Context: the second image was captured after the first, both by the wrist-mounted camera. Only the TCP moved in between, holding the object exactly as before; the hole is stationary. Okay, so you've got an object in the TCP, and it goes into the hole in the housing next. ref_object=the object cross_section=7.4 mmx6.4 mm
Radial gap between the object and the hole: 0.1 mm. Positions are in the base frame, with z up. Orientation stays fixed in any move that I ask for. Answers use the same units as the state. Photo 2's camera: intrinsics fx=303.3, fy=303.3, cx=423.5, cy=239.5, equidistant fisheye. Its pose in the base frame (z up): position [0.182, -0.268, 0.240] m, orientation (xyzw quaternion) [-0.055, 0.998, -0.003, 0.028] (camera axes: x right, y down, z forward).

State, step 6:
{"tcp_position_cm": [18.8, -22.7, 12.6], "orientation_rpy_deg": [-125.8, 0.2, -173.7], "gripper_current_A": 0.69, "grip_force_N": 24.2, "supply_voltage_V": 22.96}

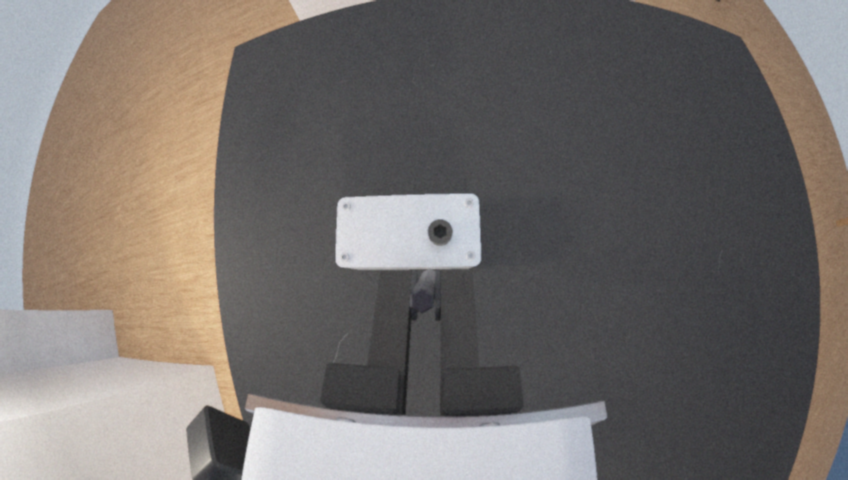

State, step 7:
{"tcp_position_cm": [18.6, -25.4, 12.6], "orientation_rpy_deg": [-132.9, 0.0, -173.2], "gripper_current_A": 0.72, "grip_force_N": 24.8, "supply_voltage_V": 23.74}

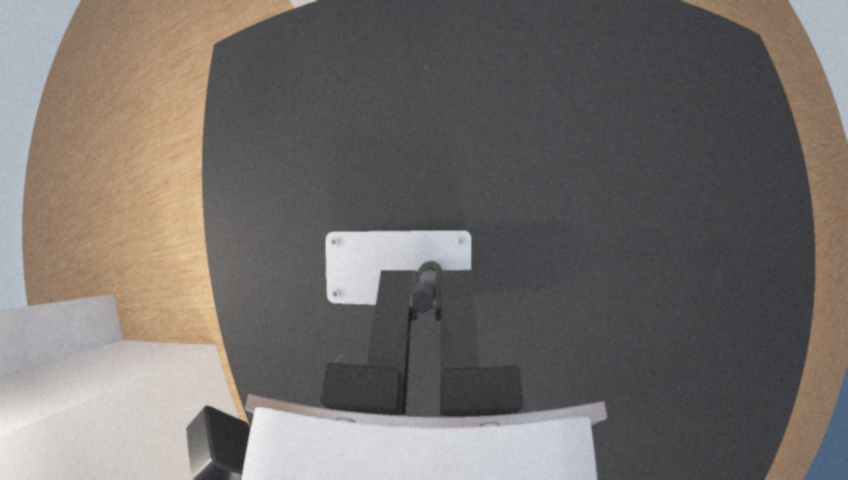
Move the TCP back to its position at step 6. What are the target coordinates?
[18.8, -22.7, 12.6]
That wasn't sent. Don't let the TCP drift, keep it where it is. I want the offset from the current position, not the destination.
[0.0, 0.0, 0.0]
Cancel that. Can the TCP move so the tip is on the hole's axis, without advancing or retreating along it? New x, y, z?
[18.6, -25.4, 12.6]
